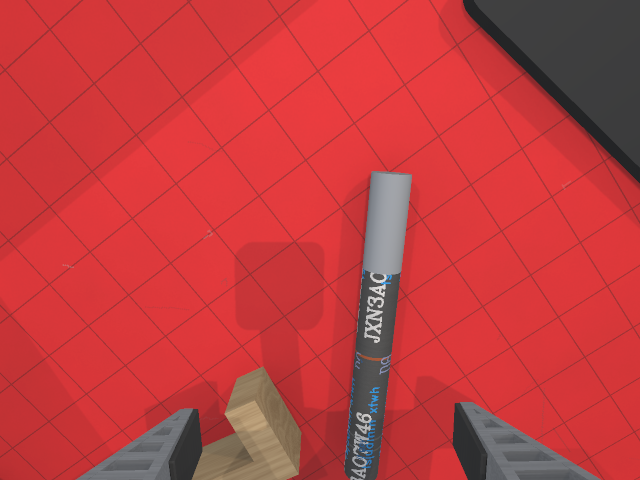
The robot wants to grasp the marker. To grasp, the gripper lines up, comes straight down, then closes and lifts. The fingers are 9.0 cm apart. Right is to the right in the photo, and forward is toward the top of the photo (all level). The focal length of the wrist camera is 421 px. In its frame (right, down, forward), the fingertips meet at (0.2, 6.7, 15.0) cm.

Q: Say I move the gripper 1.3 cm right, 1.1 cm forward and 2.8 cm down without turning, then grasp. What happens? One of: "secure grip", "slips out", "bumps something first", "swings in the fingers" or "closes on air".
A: closes on air

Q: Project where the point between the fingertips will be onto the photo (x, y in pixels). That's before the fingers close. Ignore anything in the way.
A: (357, 359)

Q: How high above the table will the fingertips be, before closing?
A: 1.9 cm
